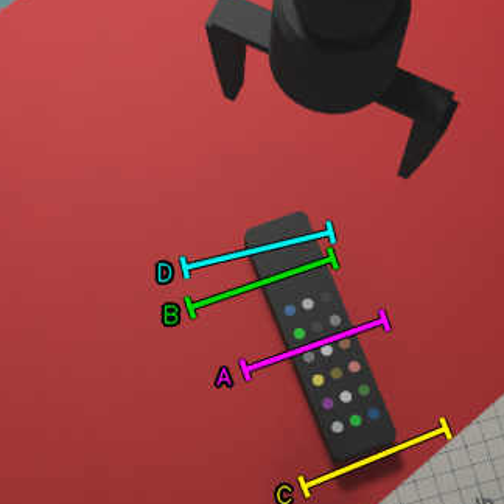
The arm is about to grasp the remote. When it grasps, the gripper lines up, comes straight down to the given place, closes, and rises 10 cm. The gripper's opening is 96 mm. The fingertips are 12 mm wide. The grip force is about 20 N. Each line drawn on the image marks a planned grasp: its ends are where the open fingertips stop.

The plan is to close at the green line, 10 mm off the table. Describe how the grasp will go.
It's held firmly, and lifts cleanly.
